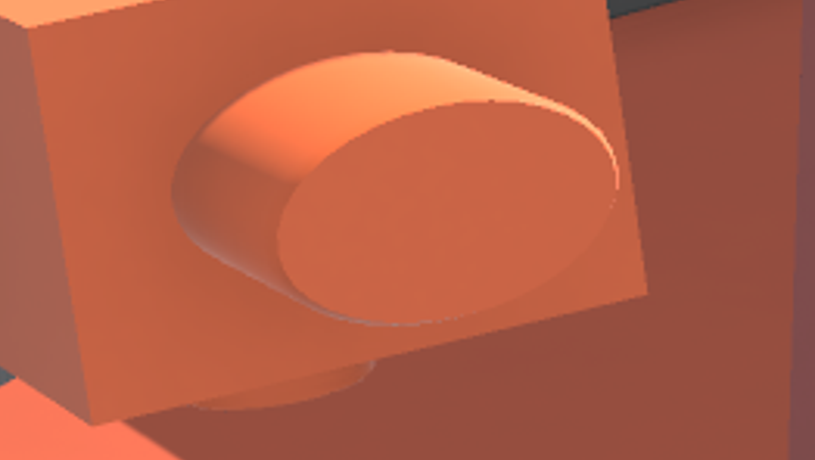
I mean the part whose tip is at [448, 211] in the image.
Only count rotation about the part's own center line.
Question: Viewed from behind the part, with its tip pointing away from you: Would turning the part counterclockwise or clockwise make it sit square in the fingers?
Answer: Counterclockwise

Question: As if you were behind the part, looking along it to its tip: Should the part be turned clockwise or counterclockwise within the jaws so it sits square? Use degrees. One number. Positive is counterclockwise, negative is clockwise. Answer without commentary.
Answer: +4
